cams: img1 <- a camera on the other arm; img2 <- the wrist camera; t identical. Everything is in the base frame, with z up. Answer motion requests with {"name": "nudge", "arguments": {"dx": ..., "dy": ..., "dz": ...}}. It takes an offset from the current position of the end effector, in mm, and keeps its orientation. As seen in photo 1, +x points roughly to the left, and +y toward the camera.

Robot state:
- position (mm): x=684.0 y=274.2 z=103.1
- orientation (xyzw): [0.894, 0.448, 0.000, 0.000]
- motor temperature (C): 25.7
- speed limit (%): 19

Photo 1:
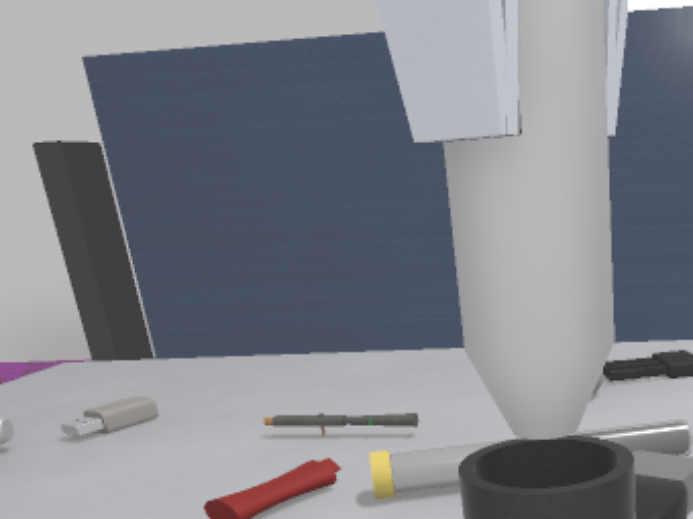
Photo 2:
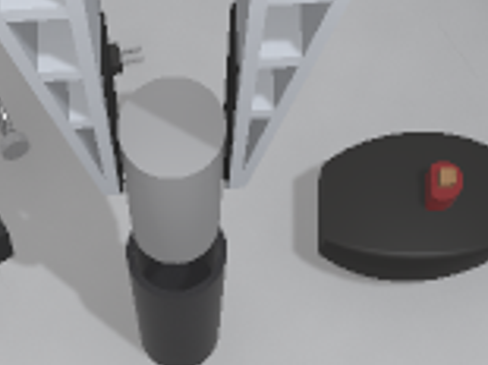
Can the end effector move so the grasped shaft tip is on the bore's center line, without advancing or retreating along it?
{"name": "nudge", "arguments": {"dx": 0.2, "dy": -0.1, "dz": 0.0}}
